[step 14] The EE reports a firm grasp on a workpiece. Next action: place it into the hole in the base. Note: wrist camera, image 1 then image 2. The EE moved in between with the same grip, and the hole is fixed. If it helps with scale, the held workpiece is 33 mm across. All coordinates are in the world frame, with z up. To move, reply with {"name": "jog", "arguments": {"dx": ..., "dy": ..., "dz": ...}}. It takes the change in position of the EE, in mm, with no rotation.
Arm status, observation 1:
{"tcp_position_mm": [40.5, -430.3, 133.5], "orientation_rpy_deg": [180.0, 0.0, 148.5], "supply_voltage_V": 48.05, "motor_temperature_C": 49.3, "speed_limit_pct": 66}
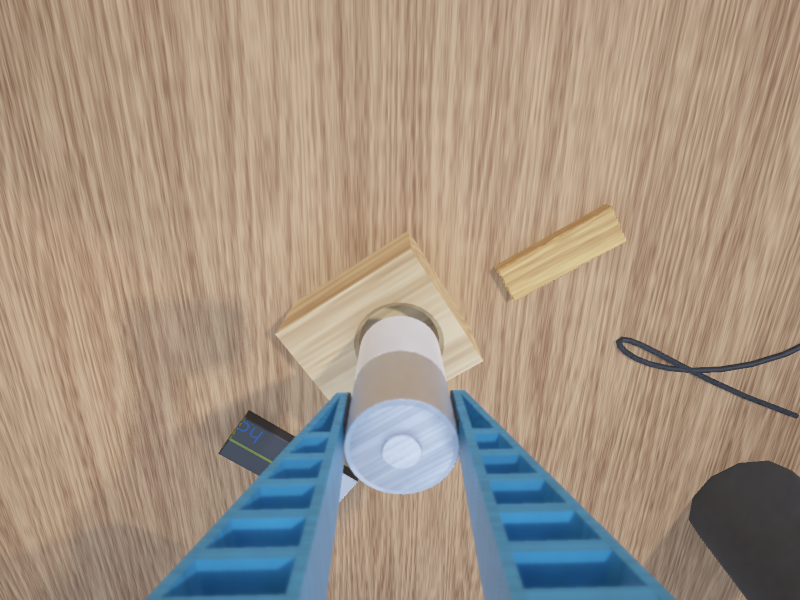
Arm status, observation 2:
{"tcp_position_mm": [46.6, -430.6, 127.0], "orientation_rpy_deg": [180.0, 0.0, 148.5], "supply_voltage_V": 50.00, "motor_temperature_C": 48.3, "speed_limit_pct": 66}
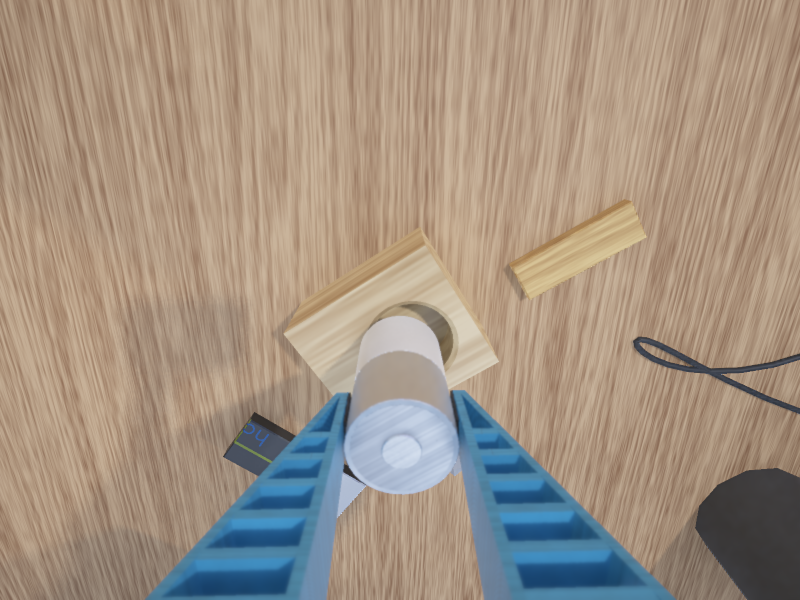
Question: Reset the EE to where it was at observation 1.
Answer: {"name": "jog", "arguments": {"dx": -6.1, "dy": 0.3, "dz": 6.5}}
